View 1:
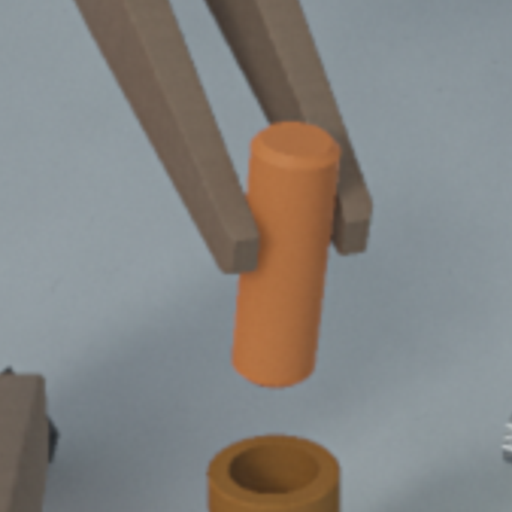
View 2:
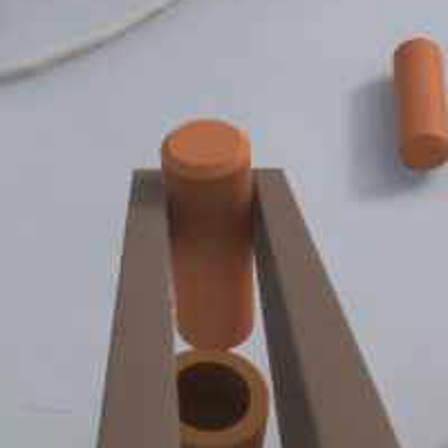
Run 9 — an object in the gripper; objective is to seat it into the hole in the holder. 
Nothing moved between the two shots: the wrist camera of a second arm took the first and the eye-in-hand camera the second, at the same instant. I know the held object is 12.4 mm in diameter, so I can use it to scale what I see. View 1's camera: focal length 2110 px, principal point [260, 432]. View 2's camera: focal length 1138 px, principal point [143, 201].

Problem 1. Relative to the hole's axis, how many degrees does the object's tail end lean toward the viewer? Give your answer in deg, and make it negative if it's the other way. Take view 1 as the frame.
4
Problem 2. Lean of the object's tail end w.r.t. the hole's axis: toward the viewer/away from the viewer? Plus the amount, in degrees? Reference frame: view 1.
4° toward
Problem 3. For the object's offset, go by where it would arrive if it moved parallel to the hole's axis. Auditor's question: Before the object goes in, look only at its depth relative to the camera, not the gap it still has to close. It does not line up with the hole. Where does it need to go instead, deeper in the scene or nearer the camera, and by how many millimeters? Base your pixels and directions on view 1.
Deeper in the scene, 1.1 mm
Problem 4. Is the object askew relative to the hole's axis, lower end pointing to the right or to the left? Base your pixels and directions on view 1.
left
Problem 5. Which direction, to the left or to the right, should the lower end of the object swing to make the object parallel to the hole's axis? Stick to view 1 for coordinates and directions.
right
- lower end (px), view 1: [272, 369]
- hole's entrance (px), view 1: [273, 468]
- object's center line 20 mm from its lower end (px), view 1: [284, 251]
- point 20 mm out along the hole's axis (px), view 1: [271, 353]
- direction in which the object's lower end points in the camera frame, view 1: [-0.08, 0.81, 0.58]
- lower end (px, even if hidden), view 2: [215, 327]
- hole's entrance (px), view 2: [209, 395]
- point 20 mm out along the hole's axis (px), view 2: [215, 325]
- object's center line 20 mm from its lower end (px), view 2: [210, 236]
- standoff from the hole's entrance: 18.1 mm
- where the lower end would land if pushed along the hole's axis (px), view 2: [210, 389]
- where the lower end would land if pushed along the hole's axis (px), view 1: [275, 472]
